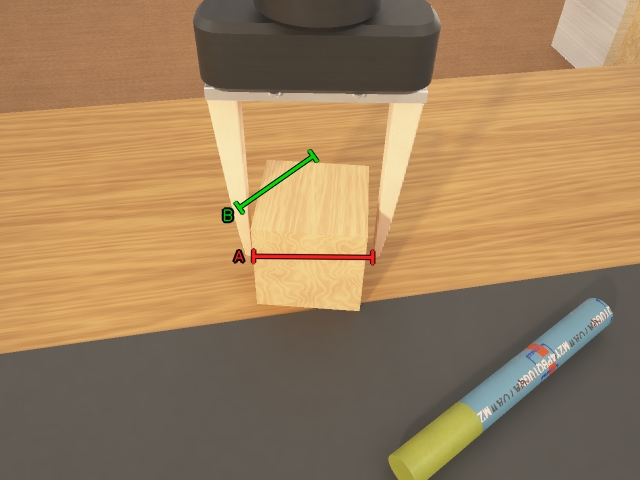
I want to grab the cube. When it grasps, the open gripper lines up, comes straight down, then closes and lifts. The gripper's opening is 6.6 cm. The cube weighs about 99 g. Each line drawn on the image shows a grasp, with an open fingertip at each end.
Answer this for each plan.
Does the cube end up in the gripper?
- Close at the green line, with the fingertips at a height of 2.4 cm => No.
